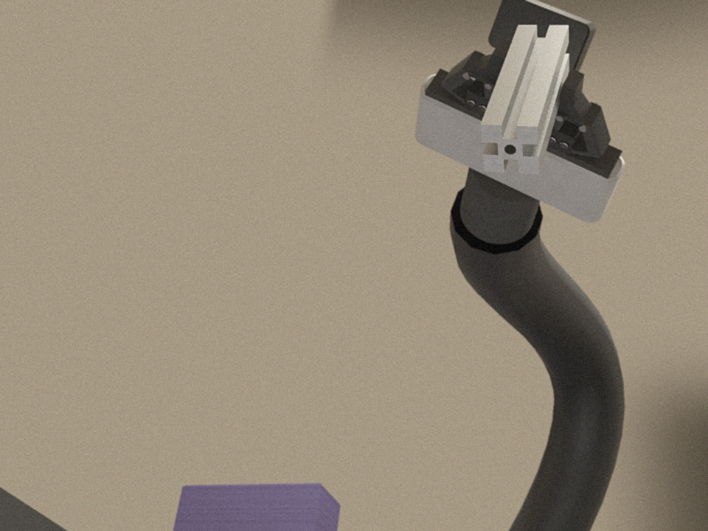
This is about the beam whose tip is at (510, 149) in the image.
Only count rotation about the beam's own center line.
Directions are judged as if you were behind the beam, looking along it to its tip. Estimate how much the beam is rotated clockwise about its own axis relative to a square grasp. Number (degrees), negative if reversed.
+20

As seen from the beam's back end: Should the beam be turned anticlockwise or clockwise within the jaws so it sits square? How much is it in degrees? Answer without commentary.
20° anticlockwise

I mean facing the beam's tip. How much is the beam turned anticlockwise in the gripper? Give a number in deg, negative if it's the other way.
+20

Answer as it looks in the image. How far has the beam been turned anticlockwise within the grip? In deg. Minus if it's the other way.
+20

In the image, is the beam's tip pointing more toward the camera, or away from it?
Toward
